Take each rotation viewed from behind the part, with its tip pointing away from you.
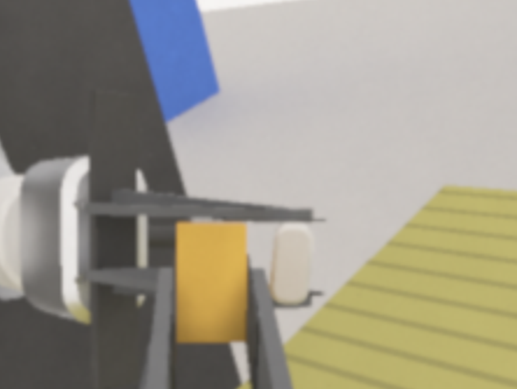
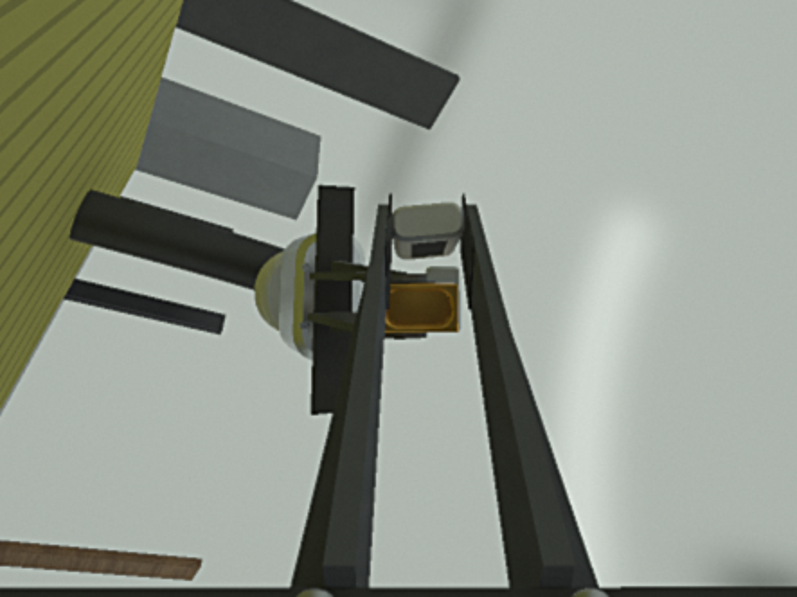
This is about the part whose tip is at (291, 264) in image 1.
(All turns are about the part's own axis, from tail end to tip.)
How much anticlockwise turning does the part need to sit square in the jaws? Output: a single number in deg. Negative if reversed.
-6

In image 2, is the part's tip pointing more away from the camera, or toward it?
Away

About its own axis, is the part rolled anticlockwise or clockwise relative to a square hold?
Anticlockwise
